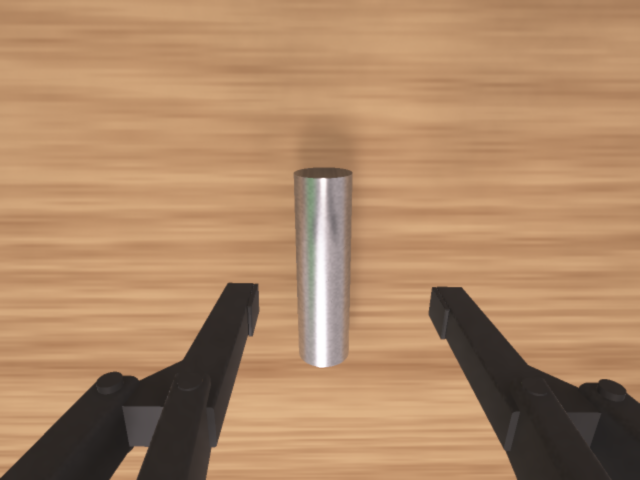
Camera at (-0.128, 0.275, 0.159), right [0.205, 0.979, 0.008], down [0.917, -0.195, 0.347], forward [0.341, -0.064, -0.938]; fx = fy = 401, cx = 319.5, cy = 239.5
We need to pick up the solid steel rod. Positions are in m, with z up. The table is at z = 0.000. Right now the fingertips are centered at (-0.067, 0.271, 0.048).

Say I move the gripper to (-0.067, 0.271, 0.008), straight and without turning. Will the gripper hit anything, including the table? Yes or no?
No
